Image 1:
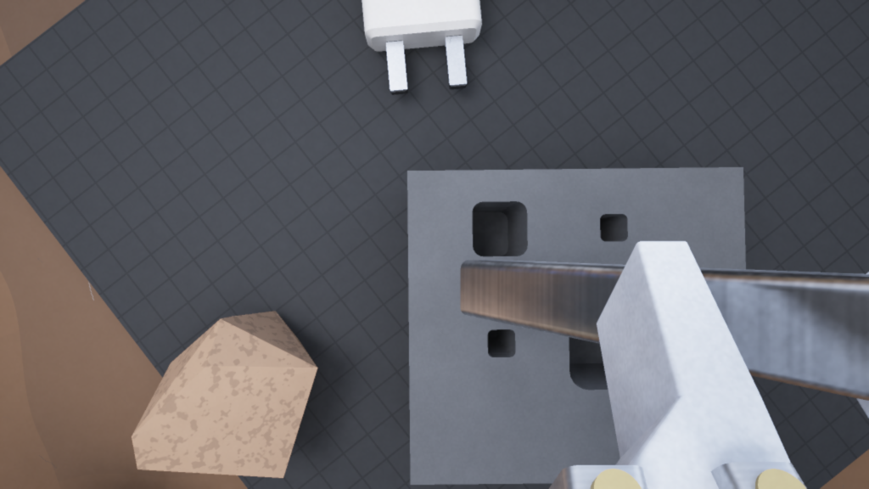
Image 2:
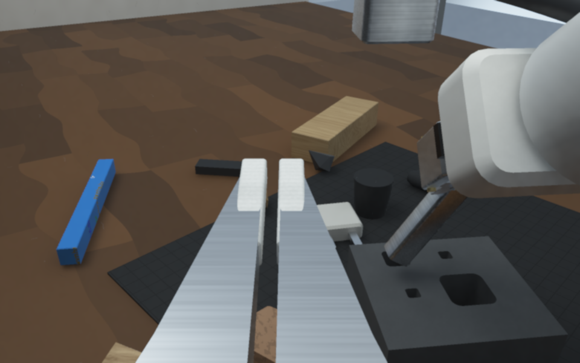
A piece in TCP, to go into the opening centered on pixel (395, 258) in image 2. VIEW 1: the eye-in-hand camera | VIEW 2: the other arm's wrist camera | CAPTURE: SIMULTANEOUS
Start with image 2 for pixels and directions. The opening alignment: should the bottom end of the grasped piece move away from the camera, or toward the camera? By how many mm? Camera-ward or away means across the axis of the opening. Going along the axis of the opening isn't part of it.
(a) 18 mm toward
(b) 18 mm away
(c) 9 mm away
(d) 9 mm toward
b

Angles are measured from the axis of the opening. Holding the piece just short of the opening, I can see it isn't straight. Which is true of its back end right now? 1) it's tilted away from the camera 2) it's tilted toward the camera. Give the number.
1

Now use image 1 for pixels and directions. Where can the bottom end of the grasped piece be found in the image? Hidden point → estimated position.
[482, 286]

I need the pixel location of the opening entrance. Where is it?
[499, 228]

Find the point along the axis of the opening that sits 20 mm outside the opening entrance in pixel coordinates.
[511, 224]

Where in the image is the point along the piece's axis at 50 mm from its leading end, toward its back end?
[648, 306]

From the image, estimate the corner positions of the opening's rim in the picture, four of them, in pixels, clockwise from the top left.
[472, 201], [527, 201], [527, 256], [472, 256]

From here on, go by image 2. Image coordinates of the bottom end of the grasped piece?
[395, 256]

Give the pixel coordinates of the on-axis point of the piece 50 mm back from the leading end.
[445, 196]

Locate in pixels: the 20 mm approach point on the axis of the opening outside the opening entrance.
[399, 234]

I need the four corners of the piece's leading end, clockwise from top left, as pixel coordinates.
[383, 244], [400, 253], [407, 267], [389, 259]

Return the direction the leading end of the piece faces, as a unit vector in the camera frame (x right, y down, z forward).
[-0.52, 0.76, 0.38]

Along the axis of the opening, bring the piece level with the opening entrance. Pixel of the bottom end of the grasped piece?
[392, 274]

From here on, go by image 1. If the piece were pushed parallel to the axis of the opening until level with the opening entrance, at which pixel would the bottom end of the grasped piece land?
[476, 283]

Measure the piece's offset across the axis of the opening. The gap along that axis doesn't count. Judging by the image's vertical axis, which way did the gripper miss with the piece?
Down

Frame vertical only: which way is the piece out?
Toward the bottom
